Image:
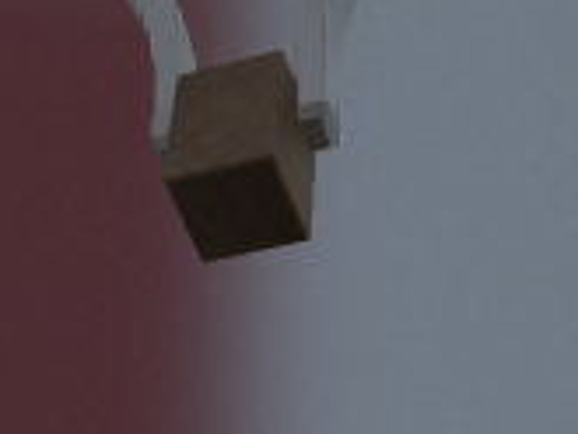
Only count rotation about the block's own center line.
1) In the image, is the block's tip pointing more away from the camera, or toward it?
Toward

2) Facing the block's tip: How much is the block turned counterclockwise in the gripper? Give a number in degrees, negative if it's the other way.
4
